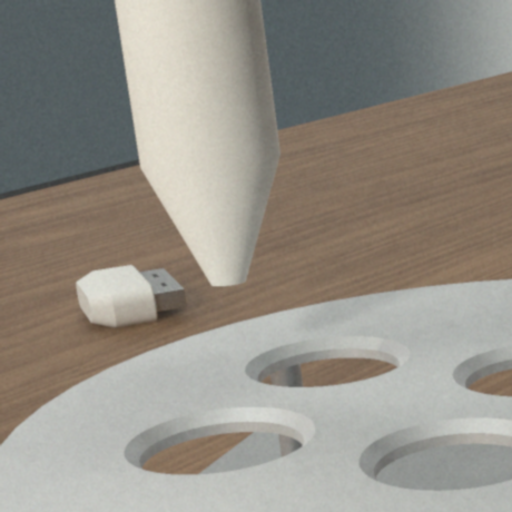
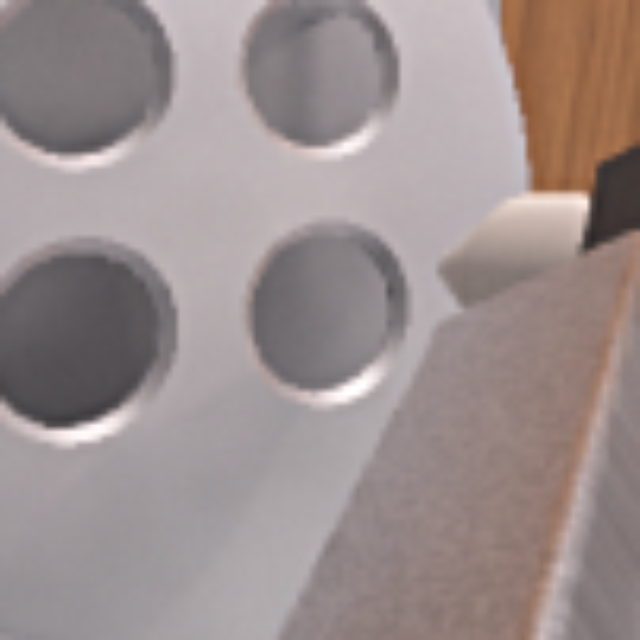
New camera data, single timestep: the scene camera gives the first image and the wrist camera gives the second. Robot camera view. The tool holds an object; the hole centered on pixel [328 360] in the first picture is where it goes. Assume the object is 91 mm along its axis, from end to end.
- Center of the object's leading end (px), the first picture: x=228, y=283
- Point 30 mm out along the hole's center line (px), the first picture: x=304, y=160
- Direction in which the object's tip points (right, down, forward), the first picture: [0.08, 0.96, 0.25]
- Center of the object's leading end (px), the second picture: x=453, y=268
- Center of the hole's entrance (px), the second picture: x=328, y=311
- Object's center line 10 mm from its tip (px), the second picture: x=494, y=271
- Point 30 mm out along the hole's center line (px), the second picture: x=435, y=306
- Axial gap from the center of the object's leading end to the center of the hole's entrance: 13 mm
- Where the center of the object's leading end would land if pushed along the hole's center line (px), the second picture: x=409, y=272
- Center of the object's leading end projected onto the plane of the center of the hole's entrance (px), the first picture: x=240, y=366

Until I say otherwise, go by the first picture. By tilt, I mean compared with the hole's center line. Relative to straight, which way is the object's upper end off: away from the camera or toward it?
Its upper end is off away from the camera.

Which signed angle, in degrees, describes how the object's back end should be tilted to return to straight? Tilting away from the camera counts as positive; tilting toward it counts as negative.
-6°

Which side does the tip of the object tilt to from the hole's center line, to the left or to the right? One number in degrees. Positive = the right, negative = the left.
0

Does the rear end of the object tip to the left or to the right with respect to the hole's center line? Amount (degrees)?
0°

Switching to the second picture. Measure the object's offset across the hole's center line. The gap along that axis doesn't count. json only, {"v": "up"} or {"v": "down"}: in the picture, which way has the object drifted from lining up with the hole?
{"v": "up"}

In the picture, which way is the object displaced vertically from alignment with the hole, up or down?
Up

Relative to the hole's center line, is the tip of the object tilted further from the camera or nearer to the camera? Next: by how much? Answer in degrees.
3° nearer

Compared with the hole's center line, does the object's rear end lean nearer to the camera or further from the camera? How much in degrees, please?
3° further

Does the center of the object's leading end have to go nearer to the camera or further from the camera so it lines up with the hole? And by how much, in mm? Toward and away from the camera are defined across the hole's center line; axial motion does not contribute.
12 mm nearer

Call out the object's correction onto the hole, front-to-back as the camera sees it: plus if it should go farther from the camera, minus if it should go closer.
-12 mm
